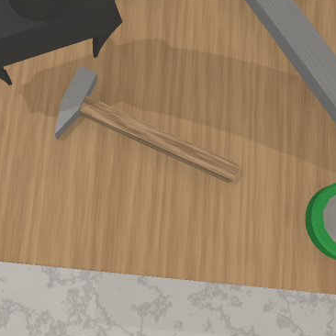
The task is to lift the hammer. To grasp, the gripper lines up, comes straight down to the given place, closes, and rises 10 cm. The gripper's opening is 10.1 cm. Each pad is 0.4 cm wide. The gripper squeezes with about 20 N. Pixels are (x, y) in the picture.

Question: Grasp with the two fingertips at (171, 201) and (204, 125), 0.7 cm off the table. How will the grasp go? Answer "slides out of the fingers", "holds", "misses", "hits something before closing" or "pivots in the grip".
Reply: pivots in the grip
